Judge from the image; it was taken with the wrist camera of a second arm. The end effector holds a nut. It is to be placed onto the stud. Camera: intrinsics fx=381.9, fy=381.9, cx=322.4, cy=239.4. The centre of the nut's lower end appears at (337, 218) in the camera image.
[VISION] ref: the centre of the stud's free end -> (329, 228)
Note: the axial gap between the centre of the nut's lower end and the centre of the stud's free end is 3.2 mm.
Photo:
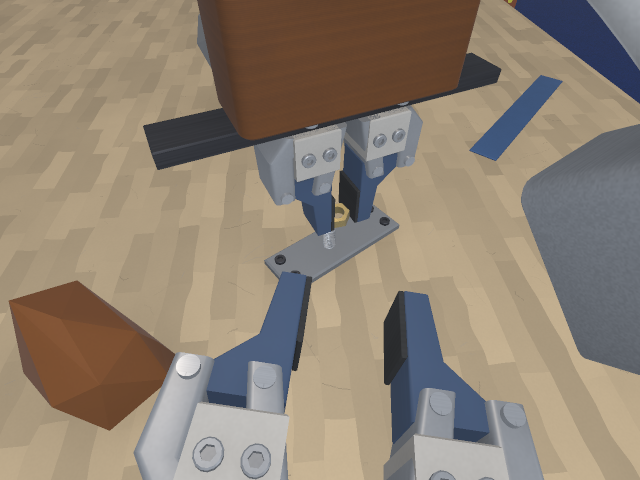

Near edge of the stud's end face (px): (329, 233)
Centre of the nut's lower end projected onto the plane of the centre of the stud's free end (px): (337, 223)
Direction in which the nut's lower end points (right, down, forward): [0.09, 0.51, 0.85]
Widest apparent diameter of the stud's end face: 13 px
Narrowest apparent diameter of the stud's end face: 9 px
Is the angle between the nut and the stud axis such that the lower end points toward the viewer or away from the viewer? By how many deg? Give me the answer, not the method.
Away, 12°
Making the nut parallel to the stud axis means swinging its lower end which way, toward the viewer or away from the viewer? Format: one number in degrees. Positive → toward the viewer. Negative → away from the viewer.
12
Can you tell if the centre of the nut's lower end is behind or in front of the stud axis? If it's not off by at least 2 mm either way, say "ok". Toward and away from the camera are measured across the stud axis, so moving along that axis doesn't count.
Behind
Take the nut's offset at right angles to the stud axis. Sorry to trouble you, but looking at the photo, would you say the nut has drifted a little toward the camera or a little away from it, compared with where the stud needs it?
away
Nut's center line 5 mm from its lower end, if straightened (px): (338, 210)
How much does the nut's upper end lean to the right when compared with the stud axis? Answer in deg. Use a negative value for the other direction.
-5
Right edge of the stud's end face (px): (335, 228)
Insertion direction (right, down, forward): [0.00, 0.68, 0.74]
